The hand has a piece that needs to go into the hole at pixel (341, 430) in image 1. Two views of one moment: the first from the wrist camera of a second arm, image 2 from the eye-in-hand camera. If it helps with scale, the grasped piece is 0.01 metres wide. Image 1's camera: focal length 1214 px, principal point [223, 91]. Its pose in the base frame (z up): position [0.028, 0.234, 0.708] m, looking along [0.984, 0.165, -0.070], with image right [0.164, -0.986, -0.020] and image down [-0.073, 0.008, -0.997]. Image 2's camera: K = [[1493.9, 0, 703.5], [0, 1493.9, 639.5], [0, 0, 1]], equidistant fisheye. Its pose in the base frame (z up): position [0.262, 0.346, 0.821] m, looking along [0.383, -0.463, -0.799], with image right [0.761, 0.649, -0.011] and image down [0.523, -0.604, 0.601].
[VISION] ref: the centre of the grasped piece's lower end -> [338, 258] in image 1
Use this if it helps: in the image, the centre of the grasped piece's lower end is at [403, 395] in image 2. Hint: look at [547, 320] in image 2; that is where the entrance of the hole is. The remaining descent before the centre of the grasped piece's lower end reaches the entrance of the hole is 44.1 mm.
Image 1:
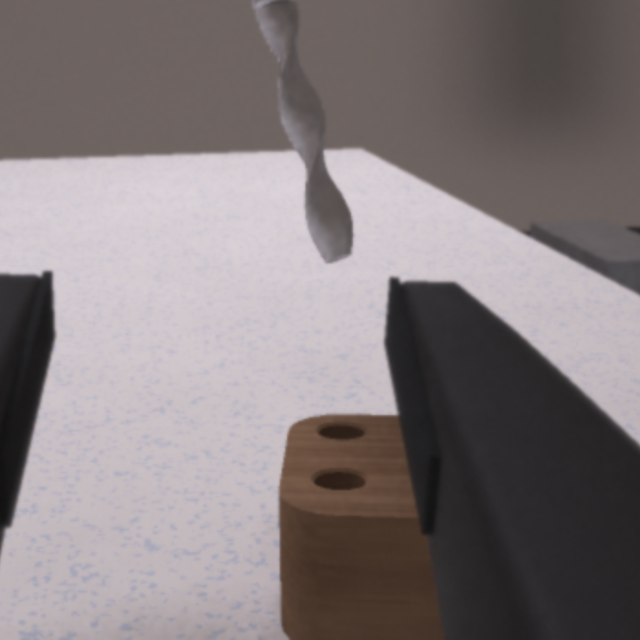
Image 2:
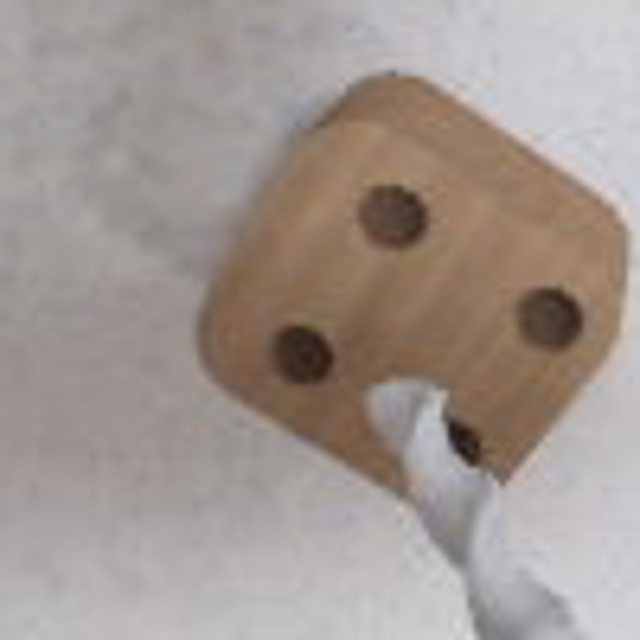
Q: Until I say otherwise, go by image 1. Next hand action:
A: Swing the piece's back end 13.3° to the right and 19.6° toward the viewer, pivoting on its leading end. Shift the piece 17 mm away from the viewer. Then push it straight in.
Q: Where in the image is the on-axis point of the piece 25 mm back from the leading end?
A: [311, 149]
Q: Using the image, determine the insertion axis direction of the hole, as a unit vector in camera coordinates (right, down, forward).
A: [0.02, 1.00, 0.07]
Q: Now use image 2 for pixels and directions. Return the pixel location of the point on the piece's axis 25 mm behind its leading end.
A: [452, 488]
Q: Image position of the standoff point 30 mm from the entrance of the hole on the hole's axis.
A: [525, 411]
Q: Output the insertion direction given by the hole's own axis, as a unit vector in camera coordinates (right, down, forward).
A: [0.01, -0.60, 0.80]
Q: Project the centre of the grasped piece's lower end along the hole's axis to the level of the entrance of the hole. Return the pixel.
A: [456, 262]
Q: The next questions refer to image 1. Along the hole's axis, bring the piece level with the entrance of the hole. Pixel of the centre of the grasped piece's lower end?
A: [341, 457]
